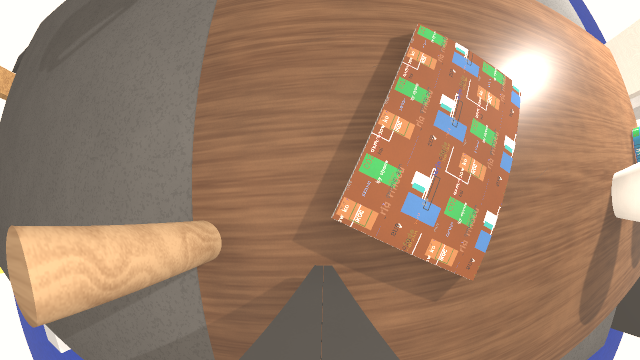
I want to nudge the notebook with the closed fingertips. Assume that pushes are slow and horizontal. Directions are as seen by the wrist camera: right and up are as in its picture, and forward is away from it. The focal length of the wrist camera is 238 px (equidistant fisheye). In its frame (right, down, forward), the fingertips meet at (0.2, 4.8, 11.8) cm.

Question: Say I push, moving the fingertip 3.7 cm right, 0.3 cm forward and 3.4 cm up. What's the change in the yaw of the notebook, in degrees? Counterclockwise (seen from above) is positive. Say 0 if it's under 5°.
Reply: 0

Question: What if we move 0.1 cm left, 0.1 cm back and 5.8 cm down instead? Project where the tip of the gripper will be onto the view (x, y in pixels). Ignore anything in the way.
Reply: (320, 355)
